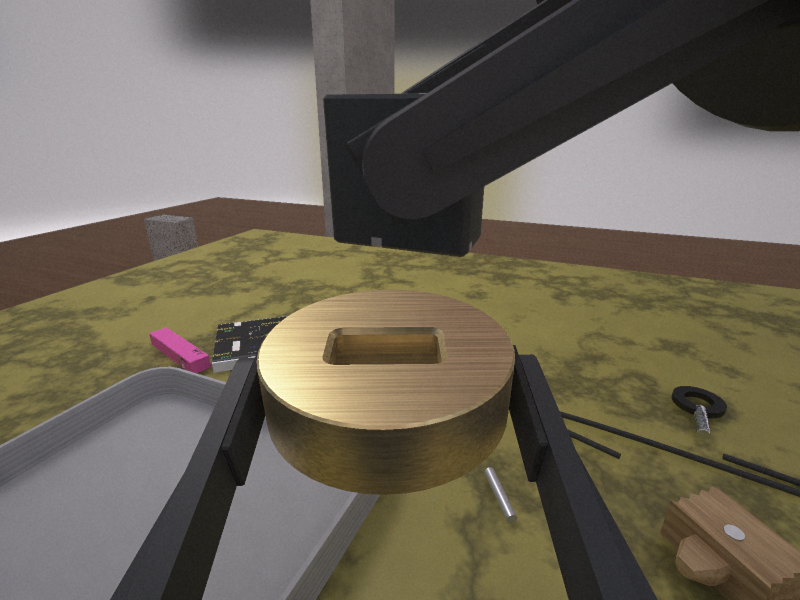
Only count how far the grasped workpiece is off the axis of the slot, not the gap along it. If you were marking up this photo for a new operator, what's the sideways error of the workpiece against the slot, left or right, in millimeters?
Right, 4.6 mm
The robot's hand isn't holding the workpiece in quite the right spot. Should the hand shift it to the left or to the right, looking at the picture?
It should shift it to the left.
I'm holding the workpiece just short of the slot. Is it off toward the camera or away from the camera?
It's off toward the camera.
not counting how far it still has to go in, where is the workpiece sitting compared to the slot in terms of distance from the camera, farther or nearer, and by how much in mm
nearer, 12.2 mm
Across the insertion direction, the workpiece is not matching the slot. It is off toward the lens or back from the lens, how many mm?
Toward the lens, 12.2 mm.
